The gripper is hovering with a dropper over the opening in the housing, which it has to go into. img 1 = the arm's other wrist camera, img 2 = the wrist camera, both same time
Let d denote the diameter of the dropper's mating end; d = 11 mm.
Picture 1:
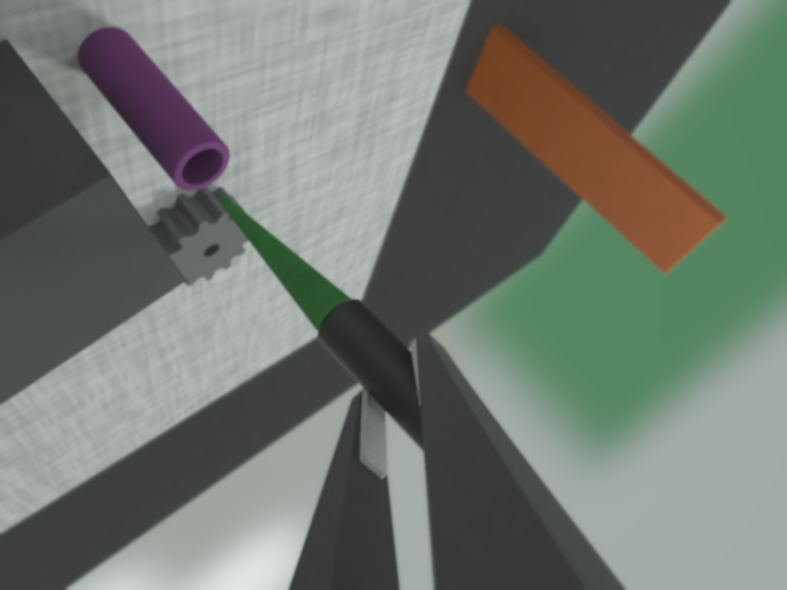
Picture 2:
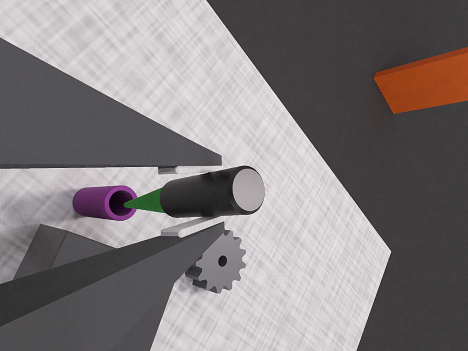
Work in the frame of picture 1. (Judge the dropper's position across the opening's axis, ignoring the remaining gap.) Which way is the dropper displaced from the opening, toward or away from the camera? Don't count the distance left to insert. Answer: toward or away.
toward
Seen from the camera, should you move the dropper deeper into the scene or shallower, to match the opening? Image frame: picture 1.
Deeper
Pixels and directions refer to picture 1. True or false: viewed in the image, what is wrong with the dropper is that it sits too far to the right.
False
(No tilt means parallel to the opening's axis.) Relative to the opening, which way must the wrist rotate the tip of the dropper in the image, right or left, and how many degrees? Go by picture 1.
Right, 3.5 degrees
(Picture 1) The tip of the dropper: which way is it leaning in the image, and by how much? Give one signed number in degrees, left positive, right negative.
3.5°
